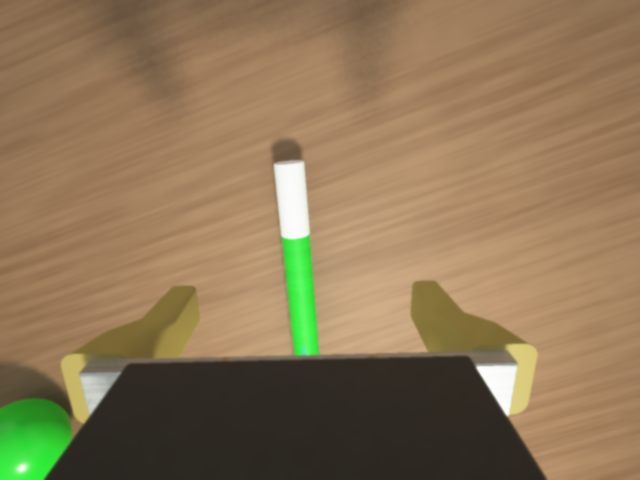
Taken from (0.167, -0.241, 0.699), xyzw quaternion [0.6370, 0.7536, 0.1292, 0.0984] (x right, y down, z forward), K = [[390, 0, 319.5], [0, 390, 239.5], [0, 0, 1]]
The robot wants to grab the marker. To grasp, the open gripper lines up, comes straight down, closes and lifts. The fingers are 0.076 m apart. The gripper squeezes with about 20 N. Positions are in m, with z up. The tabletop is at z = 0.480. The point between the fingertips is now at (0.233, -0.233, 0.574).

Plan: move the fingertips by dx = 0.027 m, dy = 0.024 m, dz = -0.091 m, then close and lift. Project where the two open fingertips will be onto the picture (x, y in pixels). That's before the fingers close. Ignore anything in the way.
(276, 278) and (402, 275)

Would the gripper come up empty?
No
